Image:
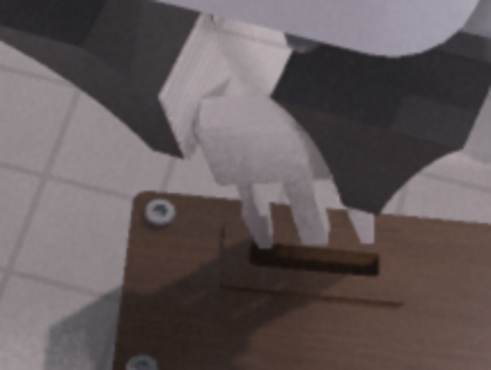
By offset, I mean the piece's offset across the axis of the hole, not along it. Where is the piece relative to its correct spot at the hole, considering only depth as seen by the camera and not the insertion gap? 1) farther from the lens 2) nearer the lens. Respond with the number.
1
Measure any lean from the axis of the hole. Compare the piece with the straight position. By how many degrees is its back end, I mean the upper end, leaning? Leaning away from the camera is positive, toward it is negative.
-8°
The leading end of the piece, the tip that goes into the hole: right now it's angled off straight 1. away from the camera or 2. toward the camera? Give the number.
1
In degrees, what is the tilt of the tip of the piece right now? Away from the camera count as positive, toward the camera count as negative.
+8°
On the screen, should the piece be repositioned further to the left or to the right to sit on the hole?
It should be repositioned further to the right.
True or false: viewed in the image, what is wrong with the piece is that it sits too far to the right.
False
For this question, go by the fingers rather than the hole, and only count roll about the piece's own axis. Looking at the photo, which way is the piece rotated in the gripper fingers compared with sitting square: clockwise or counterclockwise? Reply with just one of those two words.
counterclockwise
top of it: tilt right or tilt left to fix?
right
